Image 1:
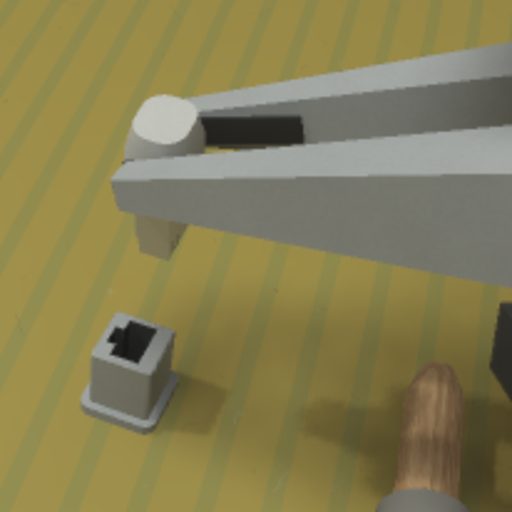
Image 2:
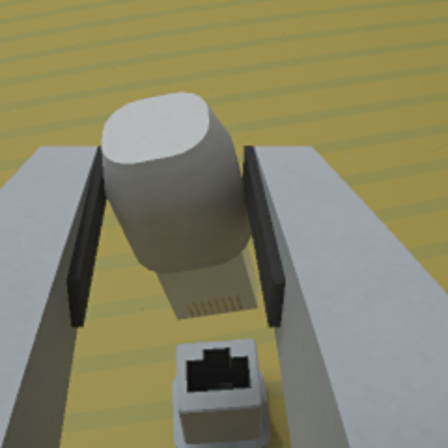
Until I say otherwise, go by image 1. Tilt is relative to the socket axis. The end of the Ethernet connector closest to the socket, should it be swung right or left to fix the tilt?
It should be swung left.
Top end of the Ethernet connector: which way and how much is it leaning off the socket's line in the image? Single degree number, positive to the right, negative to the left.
-4°
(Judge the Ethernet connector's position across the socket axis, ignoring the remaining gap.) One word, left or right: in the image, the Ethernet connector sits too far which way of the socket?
right
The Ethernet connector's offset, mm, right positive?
4.5 mm
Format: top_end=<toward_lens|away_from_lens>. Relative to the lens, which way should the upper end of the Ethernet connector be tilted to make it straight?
top_end=away_from_lens
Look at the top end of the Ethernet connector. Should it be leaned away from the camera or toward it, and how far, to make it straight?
Away from the camera, 9 degrees
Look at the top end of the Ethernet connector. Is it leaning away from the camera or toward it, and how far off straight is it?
Toward the camera, 9 degrees
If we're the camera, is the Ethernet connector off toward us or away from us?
toward us
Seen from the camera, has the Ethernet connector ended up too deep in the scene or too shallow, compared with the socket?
Too shallow
